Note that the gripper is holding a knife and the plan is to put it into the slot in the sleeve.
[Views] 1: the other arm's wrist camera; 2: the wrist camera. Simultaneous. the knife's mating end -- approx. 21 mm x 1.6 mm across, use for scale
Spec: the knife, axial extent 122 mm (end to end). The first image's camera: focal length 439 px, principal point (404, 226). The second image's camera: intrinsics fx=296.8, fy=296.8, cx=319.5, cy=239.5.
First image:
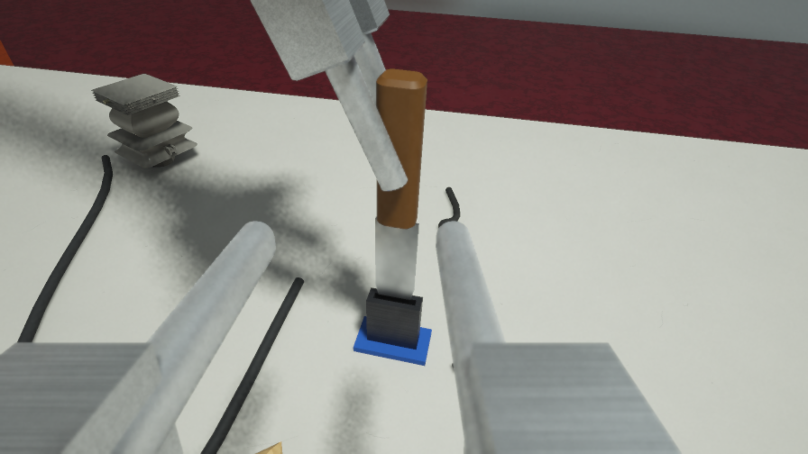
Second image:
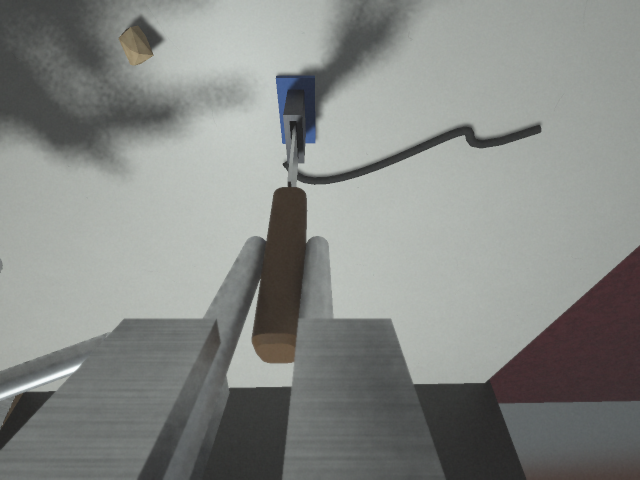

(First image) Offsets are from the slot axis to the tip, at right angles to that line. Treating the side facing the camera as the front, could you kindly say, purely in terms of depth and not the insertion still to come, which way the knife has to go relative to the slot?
Toward the front
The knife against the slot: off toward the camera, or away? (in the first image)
away
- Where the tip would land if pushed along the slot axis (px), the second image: (296, 140)
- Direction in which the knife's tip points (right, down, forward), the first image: [-0.04, 0.77, 0.63]
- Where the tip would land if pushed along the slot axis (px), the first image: (394, 297)
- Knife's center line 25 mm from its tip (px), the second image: (293, 165)
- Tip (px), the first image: (394, 296)
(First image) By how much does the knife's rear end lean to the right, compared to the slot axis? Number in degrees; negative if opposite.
0.0
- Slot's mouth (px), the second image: (294, 140)
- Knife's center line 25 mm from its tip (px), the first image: (395, 263)
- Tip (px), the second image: (296, 140)
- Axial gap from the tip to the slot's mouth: 1 mm
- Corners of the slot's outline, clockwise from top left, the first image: (375, 292), (416, 300), (415, 305), (373, 297)
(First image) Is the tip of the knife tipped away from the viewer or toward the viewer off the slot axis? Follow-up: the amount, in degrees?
0.3° toward
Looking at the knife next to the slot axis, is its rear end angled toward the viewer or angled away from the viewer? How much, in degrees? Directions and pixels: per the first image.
0.3° away
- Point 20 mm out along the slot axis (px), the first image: (395, 273)
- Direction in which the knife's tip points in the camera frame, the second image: [-0.01, -0.73, 0.68]
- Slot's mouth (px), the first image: (394, 299)
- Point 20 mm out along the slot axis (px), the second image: (292, 160)
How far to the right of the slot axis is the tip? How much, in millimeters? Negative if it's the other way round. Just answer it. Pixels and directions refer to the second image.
1
